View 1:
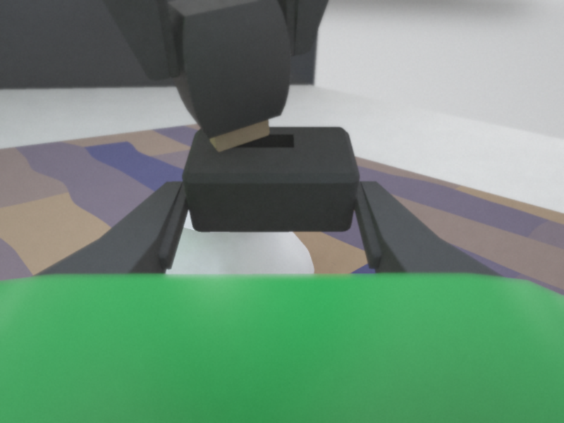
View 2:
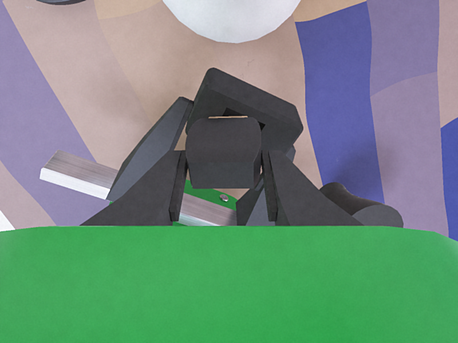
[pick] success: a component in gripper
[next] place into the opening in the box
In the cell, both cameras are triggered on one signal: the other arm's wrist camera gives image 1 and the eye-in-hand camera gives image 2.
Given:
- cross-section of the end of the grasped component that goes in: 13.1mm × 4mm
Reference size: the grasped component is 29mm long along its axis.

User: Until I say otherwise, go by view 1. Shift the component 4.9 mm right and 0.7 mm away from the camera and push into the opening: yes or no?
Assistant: No. Tilt the component's tail end 3° right, pivoting on its tip. Twist it 29° clockwise, as seen from its tail end. Then make that move, and slide it straight in.

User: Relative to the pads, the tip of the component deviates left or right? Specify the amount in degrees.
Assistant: 3° right

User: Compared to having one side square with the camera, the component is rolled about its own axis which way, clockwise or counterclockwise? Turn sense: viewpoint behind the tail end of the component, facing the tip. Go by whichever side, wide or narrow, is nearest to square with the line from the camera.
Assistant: counterclockwise

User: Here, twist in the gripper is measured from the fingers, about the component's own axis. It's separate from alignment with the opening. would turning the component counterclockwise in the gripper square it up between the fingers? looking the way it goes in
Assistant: no
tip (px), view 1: (240, 139)
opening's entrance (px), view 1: (262, 140)
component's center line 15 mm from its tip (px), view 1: (232, 76)
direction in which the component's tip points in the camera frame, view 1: [0.04, 0.71, 0.70]
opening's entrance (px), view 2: (242, 122)
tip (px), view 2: (228, 121)
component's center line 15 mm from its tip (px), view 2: (225, 146)
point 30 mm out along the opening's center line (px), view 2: (246, 177)
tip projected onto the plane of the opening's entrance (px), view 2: (228, 119)
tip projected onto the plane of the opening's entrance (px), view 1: (240, 143)
